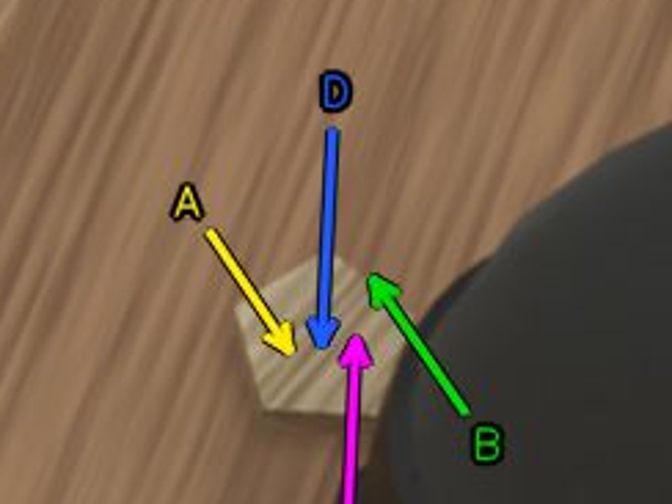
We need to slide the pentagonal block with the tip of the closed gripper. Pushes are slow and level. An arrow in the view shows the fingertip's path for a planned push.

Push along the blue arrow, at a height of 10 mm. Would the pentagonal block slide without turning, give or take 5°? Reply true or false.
true
